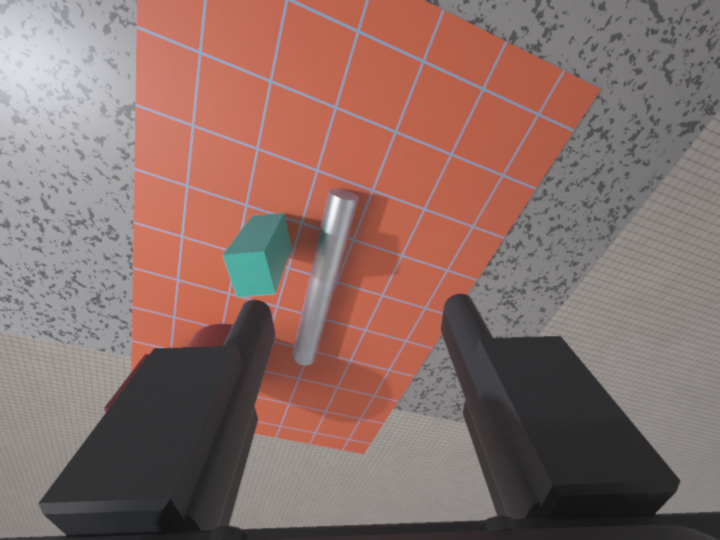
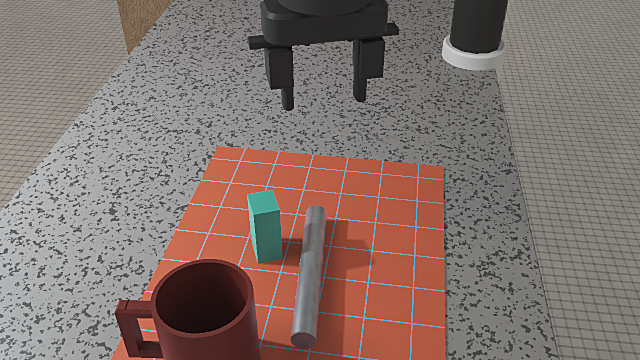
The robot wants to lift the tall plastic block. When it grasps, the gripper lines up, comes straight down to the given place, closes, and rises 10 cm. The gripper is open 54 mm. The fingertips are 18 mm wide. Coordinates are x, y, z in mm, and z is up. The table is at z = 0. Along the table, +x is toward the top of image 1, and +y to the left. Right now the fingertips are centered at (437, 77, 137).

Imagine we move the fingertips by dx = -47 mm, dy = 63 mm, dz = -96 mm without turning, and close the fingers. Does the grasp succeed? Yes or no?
Yes
